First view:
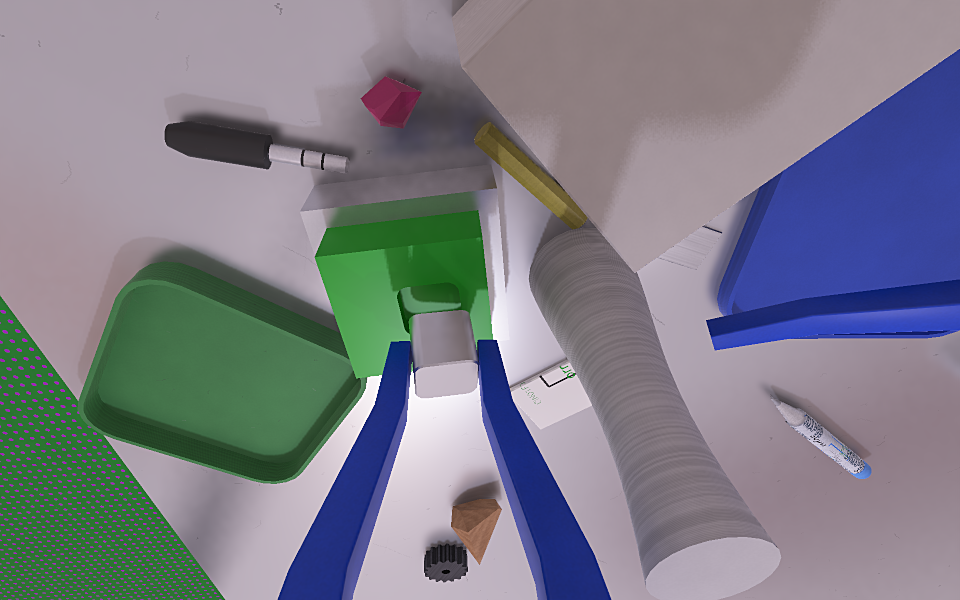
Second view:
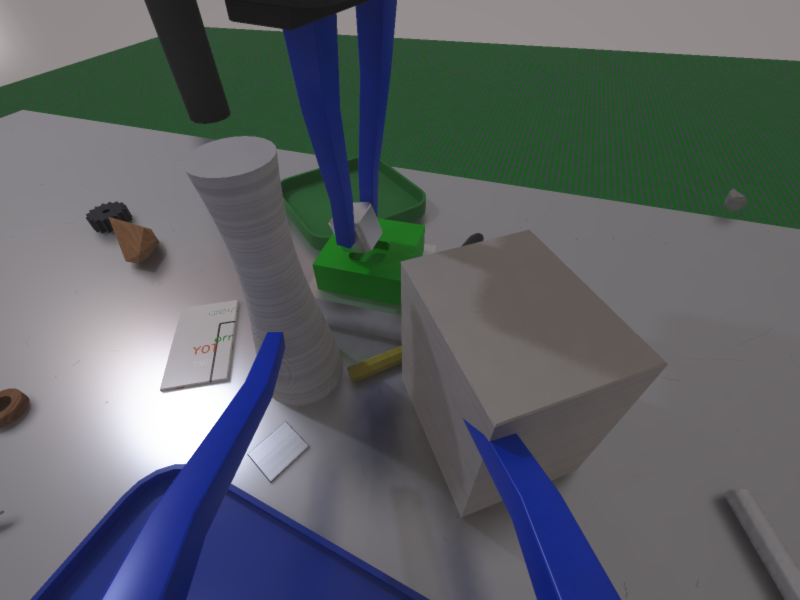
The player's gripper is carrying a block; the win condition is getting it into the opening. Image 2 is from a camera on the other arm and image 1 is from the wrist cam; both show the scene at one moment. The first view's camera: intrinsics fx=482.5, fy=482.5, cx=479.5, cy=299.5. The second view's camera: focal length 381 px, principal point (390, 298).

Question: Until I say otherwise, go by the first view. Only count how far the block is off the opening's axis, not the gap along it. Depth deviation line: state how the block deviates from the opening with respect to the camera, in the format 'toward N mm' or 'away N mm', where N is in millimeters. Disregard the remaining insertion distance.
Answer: away 2.3 mm
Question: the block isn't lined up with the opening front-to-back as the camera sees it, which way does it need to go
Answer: forward, toward the camera
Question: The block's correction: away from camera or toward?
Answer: Toward the camera.
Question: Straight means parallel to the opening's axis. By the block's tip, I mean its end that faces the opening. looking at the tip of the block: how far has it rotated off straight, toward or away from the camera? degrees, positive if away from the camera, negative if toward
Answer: -15°
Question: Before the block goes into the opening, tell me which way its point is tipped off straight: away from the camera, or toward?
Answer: Toward
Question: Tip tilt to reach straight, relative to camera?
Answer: 15° away from the camera.
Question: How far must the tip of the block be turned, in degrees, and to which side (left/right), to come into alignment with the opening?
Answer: 7 degrees, right
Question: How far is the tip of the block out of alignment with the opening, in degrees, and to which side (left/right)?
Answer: 7 degrees, left
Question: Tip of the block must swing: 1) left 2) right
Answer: 2
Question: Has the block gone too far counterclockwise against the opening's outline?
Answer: No
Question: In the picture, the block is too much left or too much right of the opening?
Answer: Too much right
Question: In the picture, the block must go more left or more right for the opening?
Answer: More left
